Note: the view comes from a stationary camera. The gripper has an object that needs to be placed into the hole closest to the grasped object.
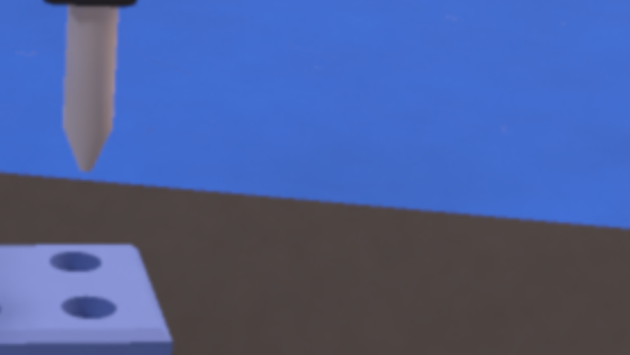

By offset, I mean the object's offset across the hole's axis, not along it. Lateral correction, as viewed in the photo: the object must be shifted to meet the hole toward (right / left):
Right

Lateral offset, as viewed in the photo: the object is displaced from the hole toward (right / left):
Left

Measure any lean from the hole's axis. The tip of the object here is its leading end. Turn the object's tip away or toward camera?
away
